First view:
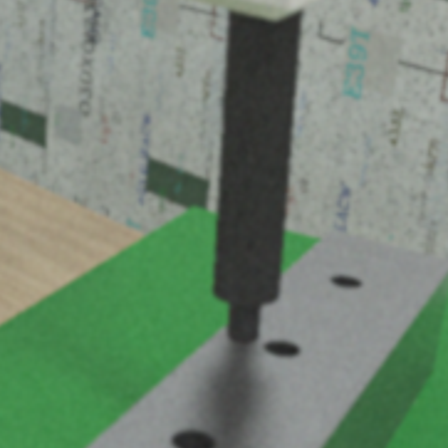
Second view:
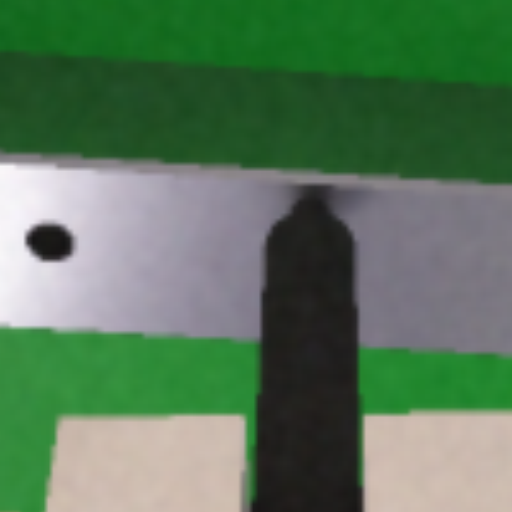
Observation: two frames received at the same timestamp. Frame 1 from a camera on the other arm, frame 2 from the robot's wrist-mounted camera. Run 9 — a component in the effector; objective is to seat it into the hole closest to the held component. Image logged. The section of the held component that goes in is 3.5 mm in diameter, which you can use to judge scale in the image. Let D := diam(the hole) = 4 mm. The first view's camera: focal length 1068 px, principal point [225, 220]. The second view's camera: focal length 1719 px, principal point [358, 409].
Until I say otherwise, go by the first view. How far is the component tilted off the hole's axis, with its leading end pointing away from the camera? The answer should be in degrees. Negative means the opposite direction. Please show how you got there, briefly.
If it were straight, the component would be seen about 64° from end-on
It's seen about 64° from end-on
Its rear end leans 64 - 64 = 0°
Answer: 0

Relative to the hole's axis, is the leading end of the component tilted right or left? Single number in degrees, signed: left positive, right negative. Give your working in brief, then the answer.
Leading end at [242, 336]
30 mm back along its center line: [262, 57]
If it were straight, that would be at [275, 59]
The difference has a component of 13.0 px left
At about 10.31 px/mm, that's 13.0 / 10.31 = 1.3 mm
Its rear end leans asin(1.3 / 30) = 2° that way, so its leading end points right
Answer: -2

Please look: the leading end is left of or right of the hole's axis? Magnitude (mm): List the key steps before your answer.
Leading end at [242, 336], hole at [282, 348]
Gap along the axis ≈ 0.2 mm
Pushed straight in, it lands at [242, 338]
Its miss has a component of 40.6 px left
Scale that way ≈ 9.44 px/mm
Offset = 40.6 / 9.44 = 4.3 mm
Answer: Left, 4.3 mm
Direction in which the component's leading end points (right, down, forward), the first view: [-0.06, 0.94, 0.34]
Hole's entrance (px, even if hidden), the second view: [310, 258]
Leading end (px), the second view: [310, 214]
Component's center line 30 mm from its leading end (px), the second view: [308, 449]
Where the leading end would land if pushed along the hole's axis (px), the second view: [310, 213]

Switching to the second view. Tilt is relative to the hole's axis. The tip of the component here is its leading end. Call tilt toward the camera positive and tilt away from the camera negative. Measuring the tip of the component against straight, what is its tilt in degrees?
-2°
